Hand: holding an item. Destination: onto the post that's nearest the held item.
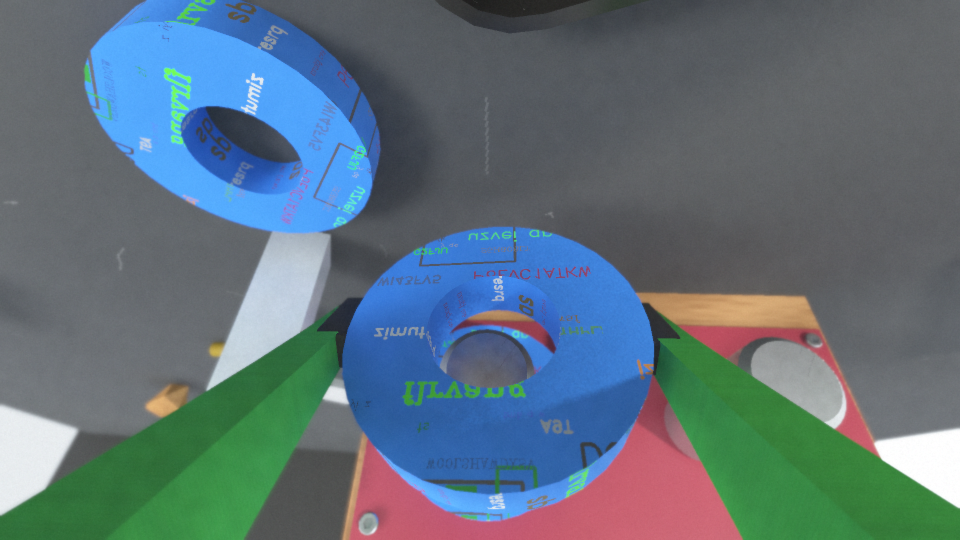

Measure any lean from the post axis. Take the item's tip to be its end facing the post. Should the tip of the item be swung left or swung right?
It should be swung left.
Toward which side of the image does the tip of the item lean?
Right
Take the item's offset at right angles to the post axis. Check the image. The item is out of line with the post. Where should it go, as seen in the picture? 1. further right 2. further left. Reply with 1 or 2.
2
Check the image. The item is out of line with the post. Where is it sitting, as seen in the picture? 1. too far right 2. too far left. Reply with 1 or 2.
1
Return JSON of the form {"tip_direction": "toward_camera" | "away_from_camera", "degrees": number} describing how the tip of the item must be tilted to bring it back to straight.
{"tip_direction": "away_from_camera", "degrees": 10}
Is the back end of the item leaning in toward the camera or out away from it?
away
